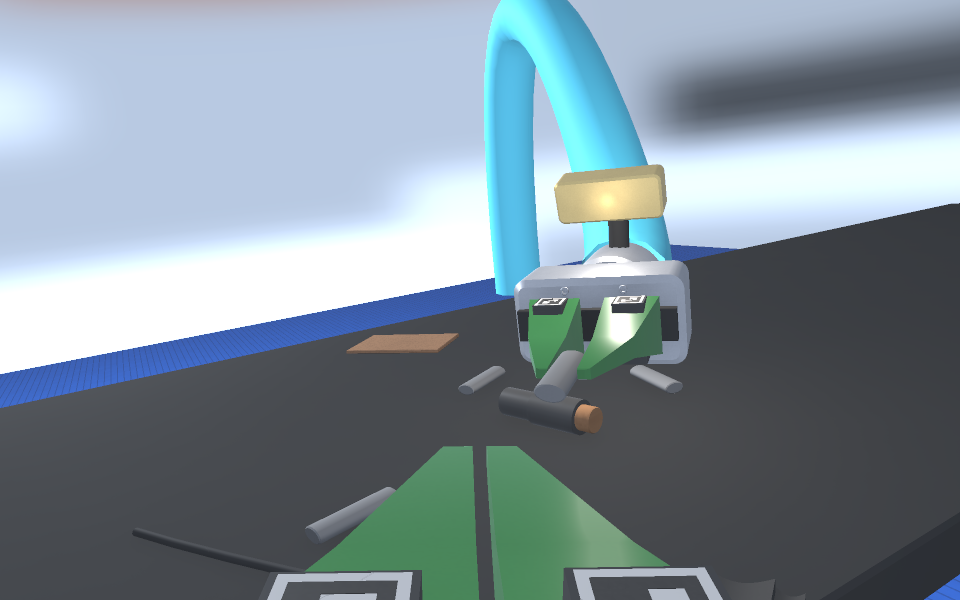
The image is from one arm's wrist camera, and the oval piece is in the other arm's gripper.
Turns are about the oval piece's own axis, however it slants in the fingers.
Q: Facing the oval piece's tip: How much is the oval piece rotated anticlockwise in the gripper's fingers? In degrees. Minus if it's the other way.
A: -9
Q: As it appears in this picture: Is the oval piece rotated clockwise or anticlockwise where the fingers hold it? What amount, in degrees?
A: 9 deg clockwise
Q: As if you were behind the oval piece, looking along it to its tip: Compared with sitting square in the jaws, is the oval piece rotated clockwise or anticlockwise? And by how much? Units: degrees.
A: 9 deg anticlockwise
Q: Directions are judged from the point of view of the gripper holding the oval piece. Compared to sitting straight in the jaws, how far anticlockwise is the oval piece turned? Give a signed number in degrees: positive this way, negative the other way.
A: +9
